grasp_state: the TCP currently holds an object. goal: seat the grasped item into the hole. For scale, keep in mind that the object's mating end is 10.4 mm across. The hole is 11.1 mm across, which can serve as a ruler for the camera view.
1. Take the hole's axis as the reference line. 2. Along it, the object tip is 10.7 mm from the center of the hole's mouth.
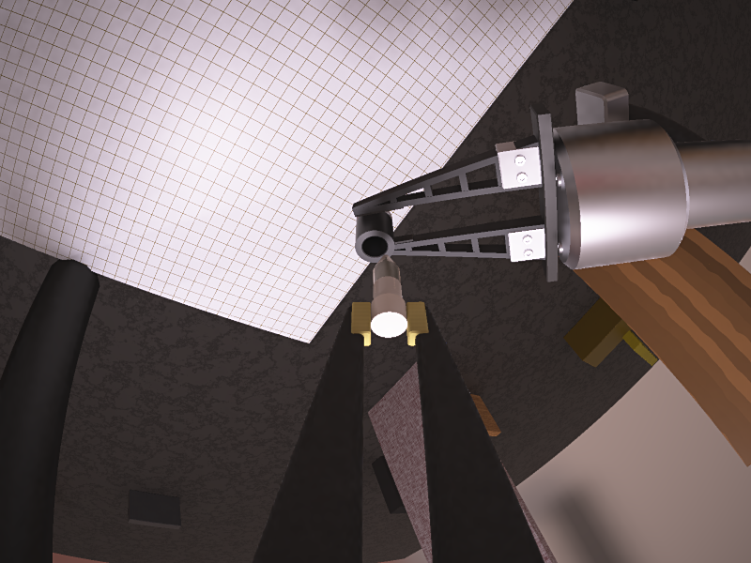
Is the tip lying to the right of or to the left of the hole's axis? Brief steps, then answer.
Tip at (385, 257), hole at (374, 247)
Gap along the axis ≈ 10.7 mm
Pushed straight in, it lands at (384, 242)
Its miss has a component of 10.2 px right
Scale that way ≈ 2.31 px/mm
Offset = 10.2 / 2.31 = 4.4 mm
Answer: right
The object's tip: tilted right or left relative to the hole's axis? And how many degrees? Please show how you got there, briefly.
Tip at (385, 257)
30 mm back along its center line: (388, 308)
If it were straight, that would be at (388, 308)
The difference has a component of 0.2 px right
At about 2.83 px/mm, that's 0.2 / 2.83 = 0.1 mm
Its tail end leans asin(0.1 / 30) = 0° that way
Answer: 0°
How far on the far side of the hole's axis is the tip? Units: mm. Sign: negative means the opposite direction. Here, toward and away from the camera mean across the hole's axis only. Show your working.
Tip at (385, 257), hole at (374, 247)
Gap along the axis ≈ 10.7 mm
Pushed straight in, it lands at (384, 242)
Its miss has a component of 4.6 px to the near side
Scale that way ≈ 1.88 px/mm
Offset = 4.6 / 1.88 = 2.4 mm
Answer: -2.4
